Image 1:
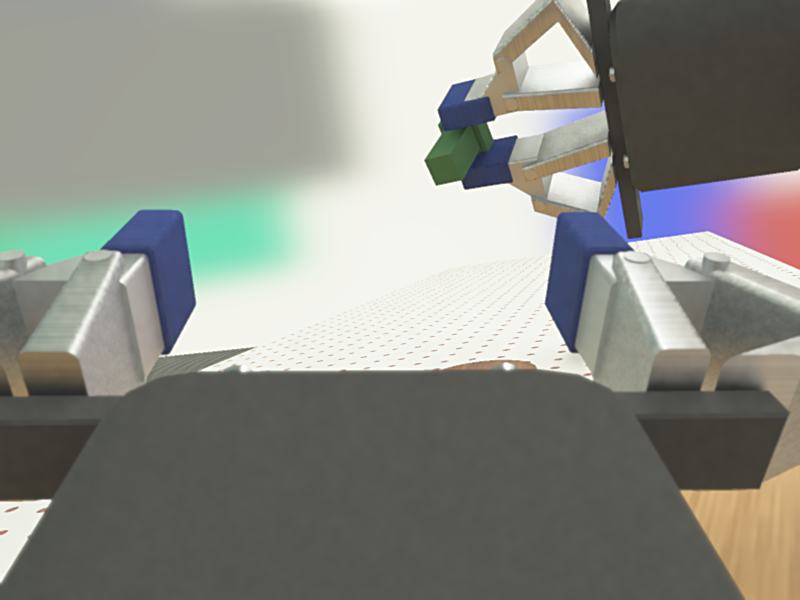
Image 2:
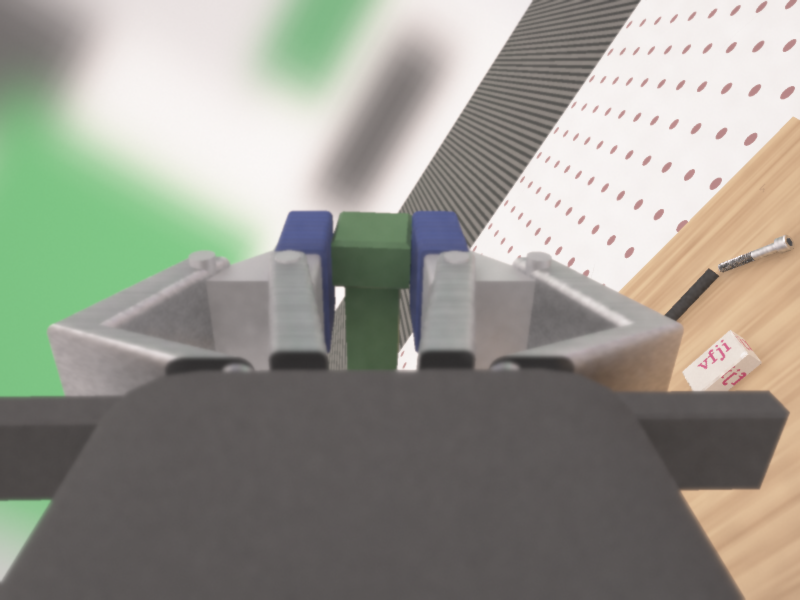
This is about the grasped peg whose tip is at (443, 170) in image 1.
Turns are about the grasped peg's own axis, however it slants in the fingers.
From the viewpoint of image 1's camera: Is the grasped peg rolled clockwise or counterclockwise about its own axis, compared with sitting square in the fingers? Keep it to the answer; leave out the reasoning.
Counterclockwise
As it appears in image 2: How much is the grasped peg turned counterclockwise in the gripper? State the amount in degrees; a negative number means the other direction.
-5
